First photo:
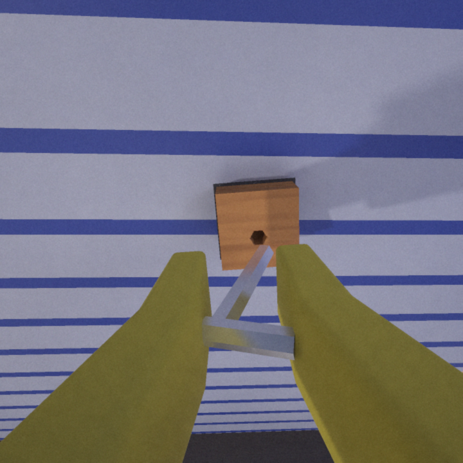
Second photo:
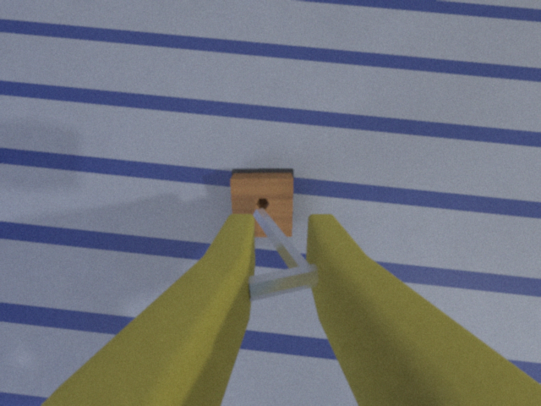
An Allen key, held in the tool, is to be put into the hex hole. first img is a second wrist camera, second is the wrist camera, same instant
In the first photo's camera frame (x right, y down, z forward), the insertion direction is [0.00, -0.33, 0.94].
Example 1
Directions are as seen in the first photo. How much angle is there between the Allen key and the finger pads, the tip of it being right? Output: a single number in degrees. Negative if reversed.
18

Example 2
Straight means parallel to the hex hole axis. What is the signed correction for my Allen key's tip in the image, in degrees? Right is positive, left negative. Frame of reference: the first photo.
-18°

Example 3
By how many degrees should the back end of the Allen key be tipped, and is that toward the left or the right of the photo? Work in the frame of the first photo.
18°, toward the right.

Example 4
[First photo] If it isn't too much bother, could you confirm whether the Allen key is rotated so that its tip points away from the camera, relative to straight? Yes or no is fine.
Yes
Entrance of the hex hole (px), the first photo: (258, 237)
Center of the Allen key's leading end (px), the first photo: (265, 252)
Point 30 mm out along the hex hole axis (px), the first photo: (268, 278)
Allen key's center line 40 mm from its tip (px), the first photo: (221, 325)
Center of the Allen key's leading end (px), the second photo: (259, 214)
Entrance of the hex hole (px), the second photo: (262, 204)
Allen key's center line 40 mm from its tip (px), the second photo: (302, 271)
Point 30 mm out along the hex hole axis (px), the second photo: (260, 233)
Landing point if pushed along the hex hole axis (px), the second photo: (260, 203)
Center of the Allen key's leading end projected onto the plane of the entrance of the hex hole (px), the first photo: (261, 237)
